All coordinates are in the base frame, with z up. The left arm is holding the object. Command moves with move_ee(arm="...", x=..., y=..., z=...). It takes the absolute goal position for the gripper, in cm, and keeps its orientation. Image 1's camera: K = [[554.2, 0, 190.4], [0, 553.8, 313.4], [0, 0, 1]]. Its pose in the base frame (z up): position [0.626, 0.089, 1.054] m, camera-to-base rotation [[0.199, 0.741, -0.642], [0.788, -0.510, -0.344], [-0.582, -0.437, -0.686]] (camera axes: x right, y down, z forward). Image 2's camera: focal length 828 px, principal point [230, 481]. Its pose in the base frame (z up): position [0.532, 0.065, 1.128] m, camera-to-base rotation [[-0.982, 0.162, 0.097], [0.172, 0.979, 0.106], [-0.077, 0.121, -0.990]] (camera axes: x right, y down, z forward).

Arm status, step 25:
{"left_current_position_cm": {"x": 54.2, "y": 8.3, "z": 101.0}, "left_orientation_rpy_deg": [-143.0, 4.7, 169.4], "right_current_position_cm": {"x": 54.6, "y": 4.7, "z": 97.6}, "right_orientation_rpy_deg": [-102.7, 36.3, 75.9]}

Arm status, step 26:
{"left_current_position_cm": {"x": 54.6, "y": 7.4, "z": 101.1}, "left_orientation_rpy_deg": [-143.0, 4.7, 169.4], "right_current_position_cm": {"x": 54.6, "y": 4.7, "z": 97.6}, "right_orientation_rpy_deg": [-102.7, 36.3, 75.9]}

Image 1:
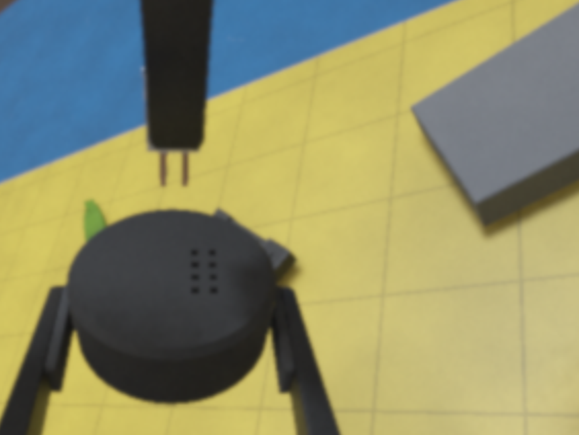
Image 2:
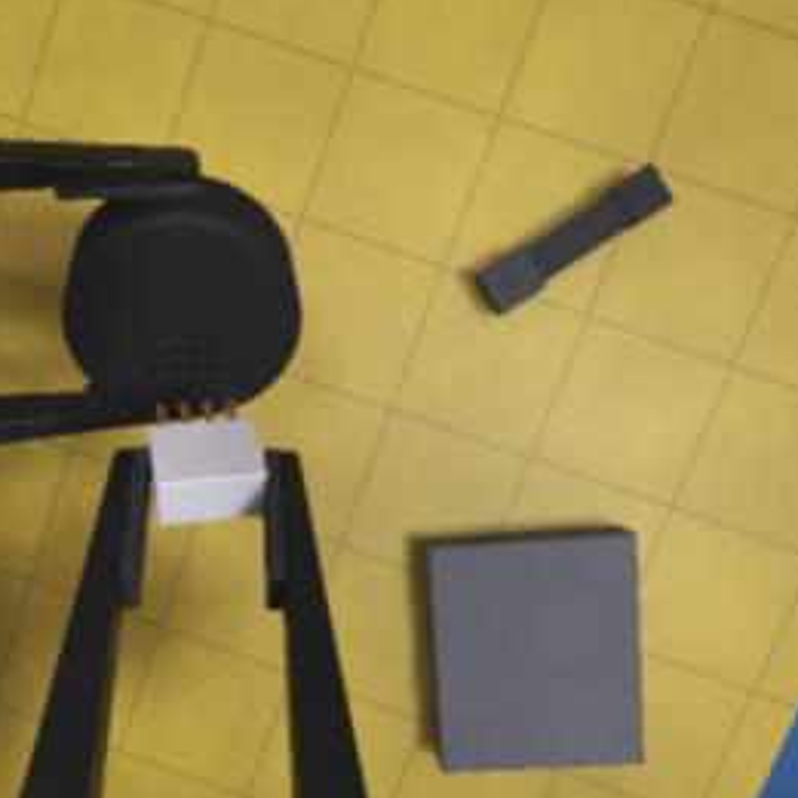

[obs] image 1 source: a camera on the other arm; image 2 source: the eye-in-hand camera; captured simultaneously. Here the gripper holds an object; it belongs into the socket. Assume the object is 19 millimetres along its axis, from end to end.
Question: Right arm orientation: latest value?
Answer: [-102.7, 36.3, 75.9]
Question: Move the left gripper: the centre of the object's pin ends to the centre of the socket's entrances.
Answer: move_ee(arm="left", x=54.9, y=6.5, z=99.0)
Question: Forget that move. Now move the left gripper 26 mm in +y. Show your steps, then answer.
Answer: Now at {"x": 54.6, "y": 7.4, "z": 101.1}
Move by {"x": 0.0, "y": 2.6, "z": 0.0}
x: 54.6 + 0.0 = 54.6
y: 7.4 + 2.6 = 10.0
z: 101.1 + 0.0 = 101.1
Final answer: move_ee(arm="left", x=54.6, y=10.0, z=101.1)
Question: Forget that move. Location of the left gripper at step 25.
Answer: {"x": 54.2, "y": 8.3, "z": 101.0}
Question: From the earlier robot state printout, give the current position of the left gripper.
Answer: {"x": 54.6, "y": 7.4, "z": 101.1}
